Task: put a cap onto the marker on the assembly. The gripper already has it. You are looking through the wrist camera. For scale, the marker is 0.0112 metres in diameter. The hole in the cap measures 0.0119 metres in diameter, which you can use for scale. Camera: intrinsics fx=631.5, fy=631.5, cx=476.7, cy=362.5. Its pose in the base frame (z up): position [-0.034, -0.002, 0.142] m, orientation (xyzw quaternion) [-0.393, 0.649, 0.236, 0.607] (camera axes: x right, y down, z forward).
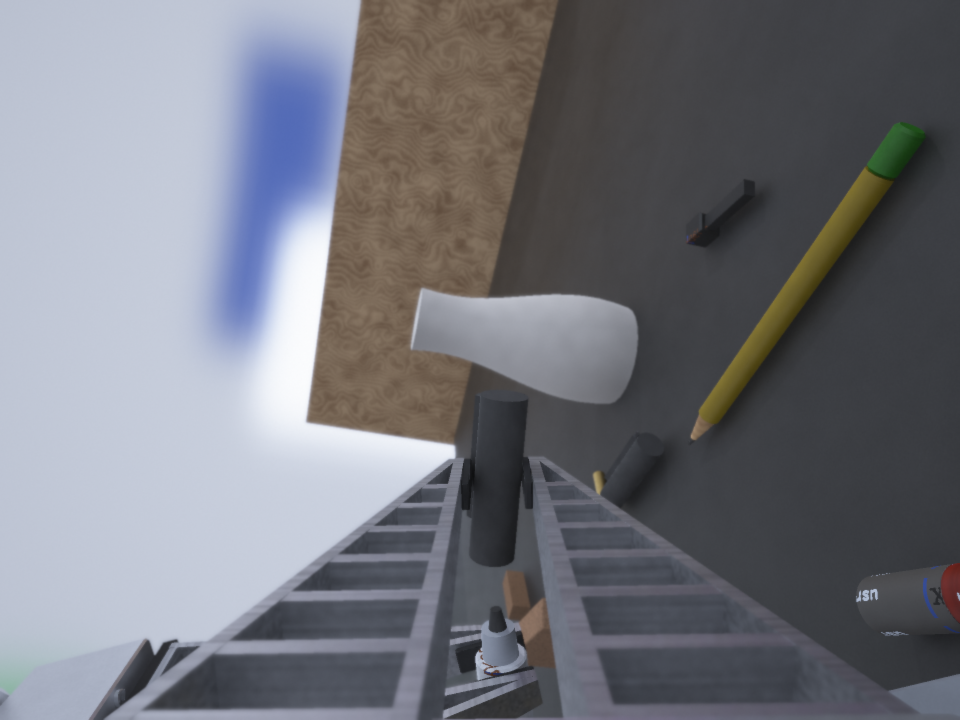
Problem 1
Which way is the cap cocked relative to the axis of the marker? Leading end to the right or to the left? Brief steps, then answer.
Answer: Leading end at (491, 556)
30 mm back along its center line: (499, 461)
If it were straight, that would be at (480, 460)
The difference has a component of 18.1 px to the right
At about 3.41 px/mm, that's 18.1 / 3.41 = 5.3 mm
Its tail end leans asin(5.3 / 30) = 10° that way, so its leading end points to the left
So: Left
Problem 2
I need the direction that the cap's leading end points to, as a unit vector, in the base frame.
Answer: [-0.67, 0.73, -0.13]
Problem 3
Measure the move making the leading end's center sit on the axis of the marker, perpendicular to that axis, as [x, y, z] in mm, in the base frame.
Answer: [-2.8, -2.5, 0.8]
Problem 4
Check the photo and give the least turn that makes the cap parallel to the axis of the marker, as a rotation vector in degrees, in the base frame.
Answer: [-8, -6, 3]
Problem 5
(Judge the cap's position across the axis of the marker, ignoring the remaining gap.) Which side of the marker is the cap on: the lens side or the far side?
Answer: the far side
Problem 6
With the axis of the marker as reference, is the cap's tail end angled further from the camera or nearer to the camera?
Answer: Nearer
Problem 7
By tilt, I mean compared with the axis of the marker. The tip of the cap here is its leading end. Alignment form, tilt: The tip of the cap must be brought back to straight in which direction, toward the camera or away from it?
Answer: The tip must be brought back 2° toward the camera.
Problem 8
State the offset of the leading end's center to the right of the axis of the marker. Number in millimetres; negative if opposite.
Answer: 0.5
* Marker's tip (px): (495, 608)
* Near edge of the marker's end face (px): (496, 612)
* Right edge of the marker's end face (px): (501, 608)
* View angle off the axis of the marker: 59 deg
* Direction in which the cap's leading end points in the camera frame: [-0.07, 0.98, 0.19]
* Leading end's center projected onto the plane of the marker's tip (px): (496, 601)
